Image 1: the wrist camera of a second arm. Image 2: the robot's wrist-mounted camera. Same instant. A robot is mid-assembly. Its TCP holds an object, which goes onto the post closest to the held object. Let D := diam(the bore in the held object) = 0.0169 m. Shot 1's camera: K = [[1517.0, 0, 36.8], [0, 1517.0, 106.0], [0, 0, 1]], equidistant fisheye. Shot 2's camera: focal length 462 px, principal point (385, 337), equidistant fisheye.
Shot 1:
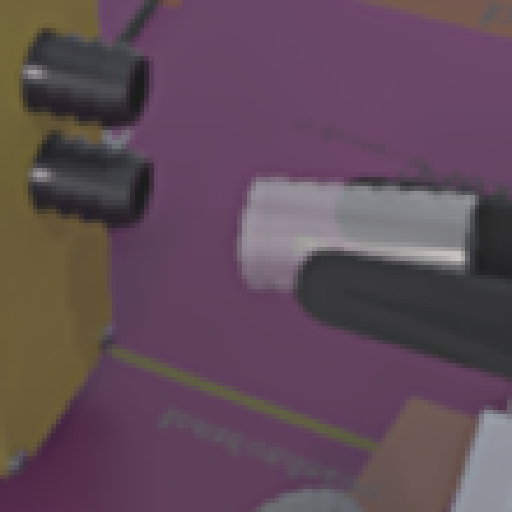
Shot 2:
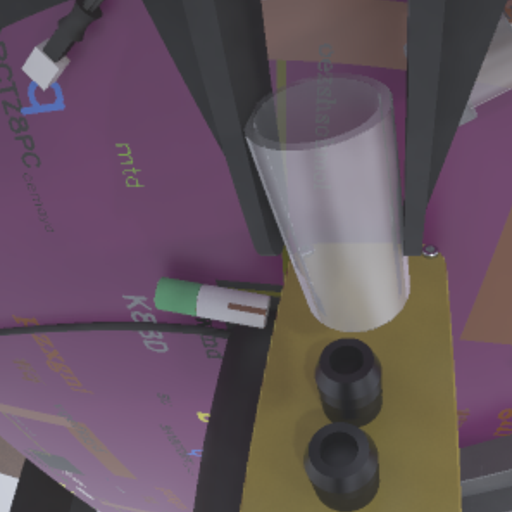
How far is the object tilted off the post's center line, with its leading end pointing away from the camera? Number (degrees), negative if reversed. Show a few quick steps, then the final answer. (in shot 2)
If it were straight, the object would be seen about 43° from end-on
It's seen about 39° from end-on
Its tail end leans 43 - 39 = 4° nearer to the camera, so its leading end points further from the camera
Final answer: +4
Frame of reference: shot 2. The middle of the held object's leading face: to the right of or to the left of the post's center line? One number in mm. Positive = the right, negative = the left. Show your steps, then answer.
Leading end at (358, 289), post at (346, 359)
Gap along the axis ≈ 24.4 mm
Pushed straight on, it lands at (363, 360)
Its miss has a component of 16.9 px to the right
Scale that way ≈ 4.28 px/mm
Offset = 16.9 / 4.28 = 3.9 mm
Final answer: +3.9
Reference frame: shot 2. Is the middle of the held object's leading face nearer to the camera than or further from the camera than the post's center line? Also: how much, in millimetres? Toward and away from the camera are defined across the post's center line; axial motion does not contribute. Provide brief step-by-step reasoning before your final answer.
Shot 2: leading end at (358, 289), post at (346, 359)
Shot 1: leading end at (255, 232), post at (141, 193)
Let g be the gap along the axis, d the offset away from shot 2's camera, and s the offset to the right in shot 2
s ≈ 4.0 mm
In shot 2 it looks 13.1 mm out along the axis: 0.57 g + 0.82 d - 0.03 s = 13.1
In shot 1 it looks 21.9 mm out along the axis: 0.94 g + 0.24 d - 0.23 s = 21.9
Solving: g = 24.5 mm, d = -0.9 mm
Final answer: Nearer, 0.9 mm
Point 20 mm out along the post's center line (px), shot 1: (240, 215)
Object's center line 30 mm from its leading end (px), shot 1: (417, 247)
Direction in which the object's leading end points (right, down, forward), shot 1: [-0.92, -0.07, 0.39]
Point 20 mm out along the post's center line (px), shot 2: (339, 303)
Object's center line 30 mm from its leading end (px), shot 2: (329, 163)
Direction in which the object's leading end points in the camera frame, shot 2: [0.09, 0.52, 0.85]
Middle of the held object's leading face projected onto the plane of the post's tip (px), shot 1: (132, 204)
